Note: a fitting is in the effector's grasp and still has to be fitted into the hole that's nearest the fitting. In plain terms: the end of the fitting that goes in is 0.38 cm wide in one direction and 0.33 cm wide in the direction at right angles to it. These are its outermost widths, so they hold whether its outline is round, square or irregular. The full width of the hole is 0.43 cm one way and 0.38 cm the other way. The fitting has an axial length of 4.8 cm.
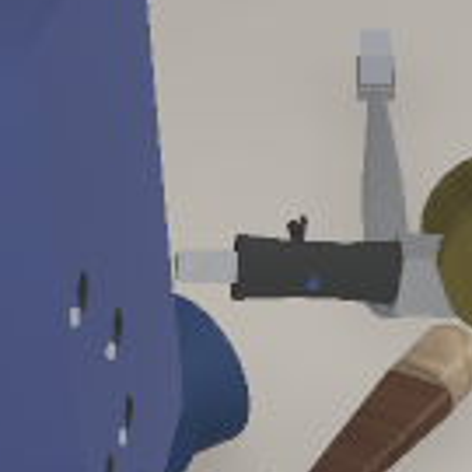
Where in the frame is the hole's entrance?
(83, 291)

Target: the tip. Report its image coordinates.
(176, 265)

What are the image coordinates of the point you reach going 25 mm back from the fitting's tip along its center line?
(419, 274)

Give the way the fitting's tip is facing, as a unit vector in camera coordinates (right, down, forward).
[-0.98, 0.00, -0.20]

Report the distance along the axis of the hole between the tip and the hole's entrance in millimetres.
11 mm

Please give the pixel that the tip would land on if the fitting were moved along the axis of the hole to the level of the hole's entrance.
(71, 264)

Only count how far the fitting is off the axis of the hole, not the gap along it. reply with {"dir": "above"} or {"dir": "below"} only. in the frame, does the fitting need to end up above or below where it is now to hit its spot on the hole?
{"dir": "below"}

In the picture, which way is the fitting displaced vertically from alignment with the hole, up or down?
Up

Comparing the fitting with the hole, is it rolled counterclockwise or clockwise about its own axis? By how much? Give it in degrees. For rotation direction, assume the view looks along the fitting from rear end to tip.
Hard to tell from this view: probably between 13° clockwise and 30° counterclockwise. A closer look or another angle would help.

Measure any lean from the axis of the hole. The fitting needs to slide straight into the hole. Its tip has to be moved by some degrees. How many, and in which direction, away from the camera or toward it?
16 degrees, away from the camera.

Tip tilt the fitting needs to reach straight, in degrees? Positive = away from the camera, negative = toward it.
+16°

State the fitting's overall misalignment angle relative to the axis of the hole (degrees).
16°
